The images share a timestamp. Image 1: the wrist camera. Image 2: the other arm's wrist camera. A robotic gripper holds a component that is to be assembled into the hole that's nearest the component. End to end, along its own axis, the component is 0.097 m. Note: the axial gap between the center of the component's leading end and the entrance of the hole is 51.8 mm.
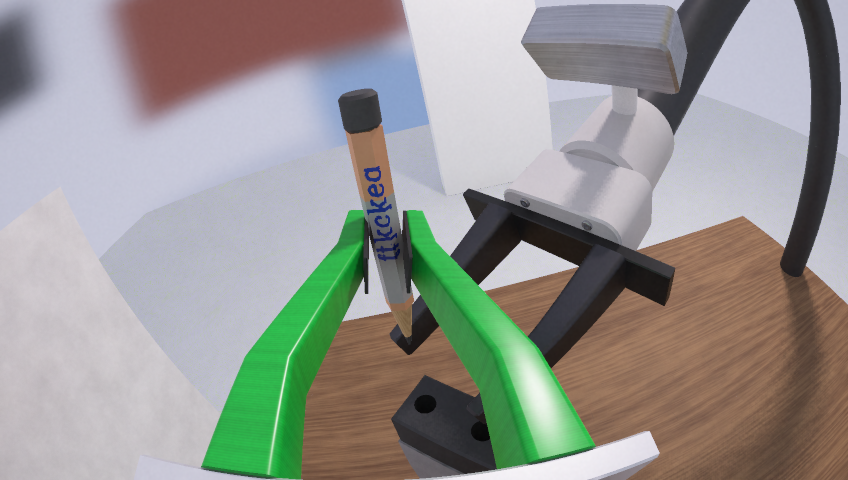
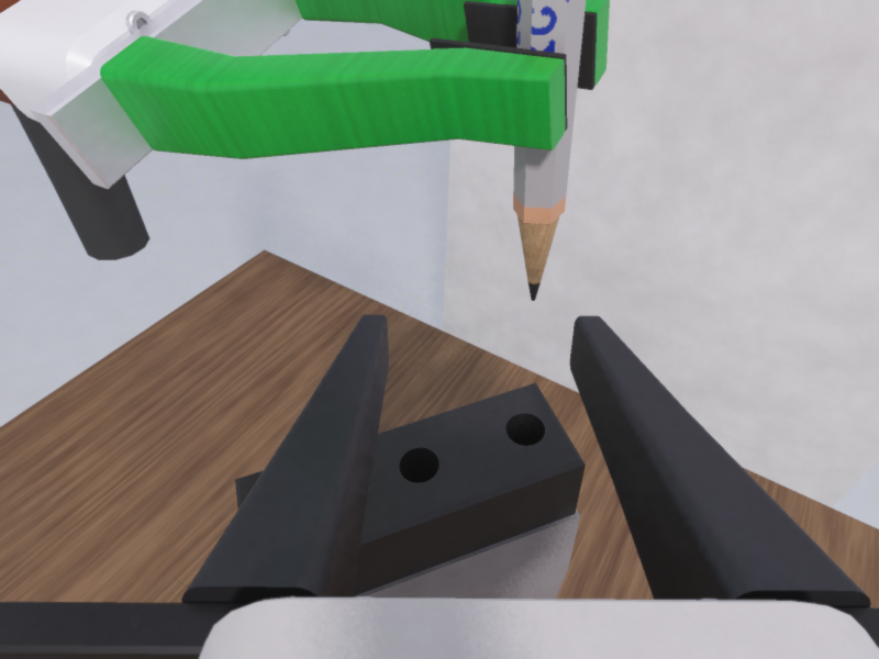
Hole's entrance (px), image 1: (425, 404)
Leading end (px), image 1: (409, 343)
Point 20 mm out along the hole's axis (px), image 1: (420, 384)
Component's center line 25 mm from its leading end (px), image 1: (399, 300)
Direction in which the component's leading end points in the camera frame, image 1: [0.12, 0.81, 0.57]
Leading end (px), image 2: (533, 299)
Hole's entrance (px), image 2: (525, 429)
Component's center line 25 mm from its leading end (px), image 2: (538, 207)
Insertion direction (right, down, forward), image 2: [0.07, 0.70, 0.71]
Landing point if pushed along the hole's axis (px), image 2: (524, 429)
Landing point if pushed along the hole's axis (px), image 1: (425, 404)
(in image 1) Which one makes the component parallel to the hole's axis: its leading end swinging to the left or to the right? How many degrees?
0.4 deg right
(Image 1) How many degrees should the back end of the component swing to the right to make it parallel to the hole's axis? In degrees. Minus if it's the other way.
-0.4
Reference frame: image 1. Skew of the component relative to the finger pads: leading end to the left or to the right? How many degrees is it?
10.8 deg right
